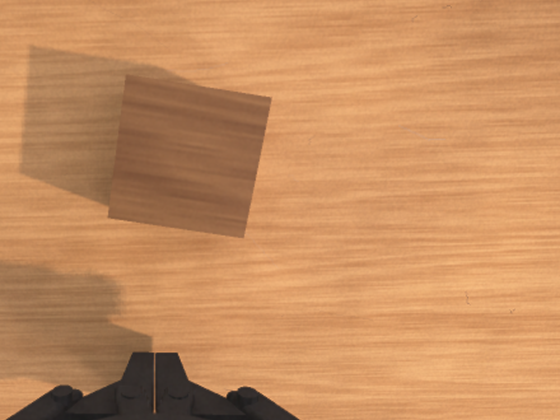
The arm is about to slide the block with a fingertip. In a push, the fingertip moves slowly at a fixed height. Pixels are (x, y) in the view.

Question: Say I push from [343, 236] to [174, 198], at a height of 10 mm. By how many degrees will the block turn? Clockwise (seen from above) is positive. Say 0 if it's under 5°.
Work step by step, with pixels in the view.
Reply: In the view, it goes mostly left.
The center of mass is at [184, 160].
The push's line passes below the center of mass.
Pushing left, below the center of mass, turns it clockwise.
Answer: 29
